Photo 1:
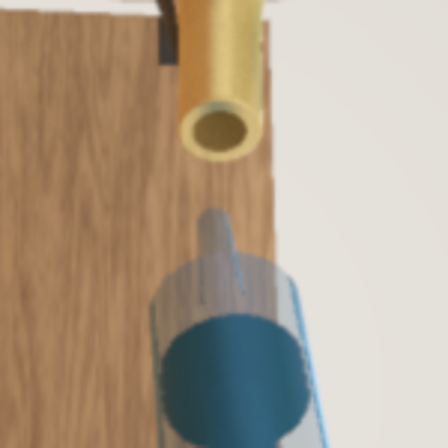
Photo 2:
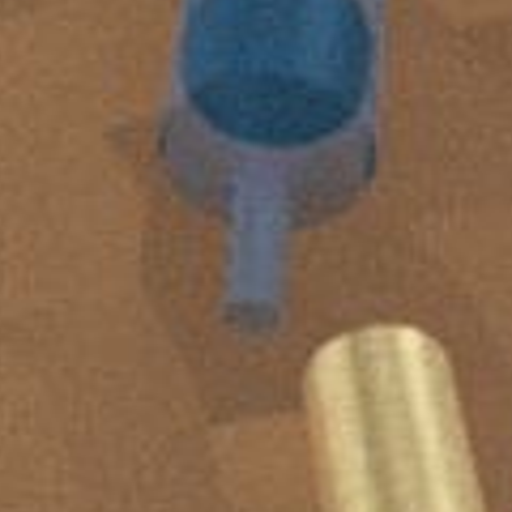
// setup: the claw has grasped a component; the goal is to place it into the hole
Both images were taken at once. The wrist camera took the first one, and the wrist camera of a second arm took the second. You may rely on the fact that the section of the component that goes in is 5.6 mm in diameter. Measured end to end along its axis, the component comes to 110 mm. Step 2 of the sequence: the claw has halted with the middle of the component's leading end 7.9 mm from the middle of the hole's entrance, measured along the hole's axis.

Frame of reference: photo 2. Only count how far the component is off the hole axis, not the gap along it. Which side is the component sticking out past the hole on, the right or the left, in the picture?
left
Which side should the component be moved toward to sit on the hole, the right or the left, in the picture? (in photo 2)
right
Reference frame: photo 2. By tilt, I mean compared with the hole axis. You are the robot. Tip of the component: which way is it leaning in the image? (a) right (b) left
b
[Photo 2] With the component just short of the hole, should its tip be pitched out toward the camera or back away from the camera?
Out toward the camera
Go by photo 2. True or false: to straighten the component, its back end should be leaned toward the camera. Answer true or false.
false
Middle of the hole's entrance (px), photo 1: (219, 131)
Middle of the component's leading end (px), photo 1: (212, 220)
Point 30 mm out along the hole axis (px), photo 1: (219, 297)
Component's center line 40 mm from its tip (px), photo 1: (239, 424)
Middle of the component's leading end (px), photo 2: (250, 317)
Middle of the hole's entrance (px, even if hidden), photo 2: (376, 375)
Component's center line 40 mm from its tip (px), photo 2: (280, 12)
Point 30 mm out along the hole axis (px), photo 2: (329, 141)
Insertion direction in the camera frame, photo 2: [0.06, 0.68, -0.73]
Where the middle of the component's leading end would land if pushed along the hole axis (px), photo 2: (259, 386)
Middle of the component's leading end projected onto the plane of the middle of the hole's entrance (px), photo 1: (213, 181)
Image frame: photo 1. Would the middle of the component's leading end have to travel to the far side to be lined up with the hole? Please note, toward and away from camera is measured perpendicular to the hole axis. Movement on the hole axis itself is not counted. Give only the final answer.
No
